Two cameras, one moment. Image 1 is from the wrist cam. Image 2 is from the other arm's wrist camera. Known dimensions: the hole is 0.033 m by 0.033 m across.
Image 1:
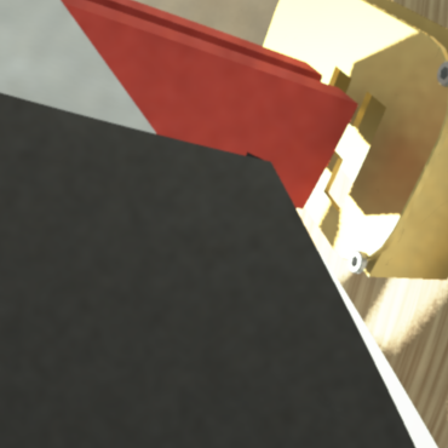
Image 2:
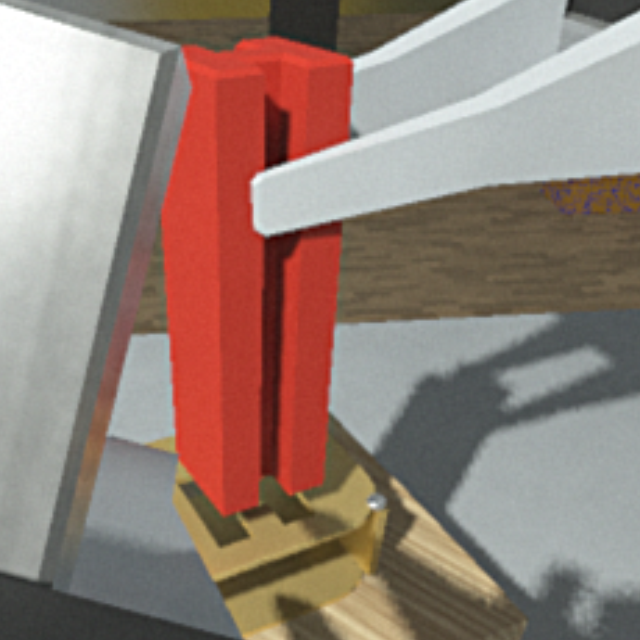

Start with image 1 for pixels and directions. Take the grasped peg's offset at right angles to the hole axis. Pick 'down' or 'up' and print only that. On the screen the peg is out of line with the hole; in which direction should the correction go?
up
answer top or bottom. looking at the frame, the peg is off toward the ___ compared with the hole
bottom
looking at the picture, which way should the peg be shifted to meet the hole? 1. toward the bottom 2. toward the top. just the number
2
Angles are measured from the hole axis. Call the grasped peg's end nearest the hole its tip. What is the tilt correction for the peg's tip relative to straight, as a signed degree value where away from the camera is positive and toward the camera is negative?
-3.4°
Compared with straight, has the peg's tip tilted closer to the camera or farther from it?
Farther from the camera.
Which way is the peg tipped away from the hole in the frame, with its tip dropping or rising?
dropping
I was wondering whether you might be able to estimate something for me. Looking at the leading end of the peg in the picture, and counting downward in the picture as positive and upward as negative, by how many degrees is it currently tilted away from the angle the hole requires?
+4.2°
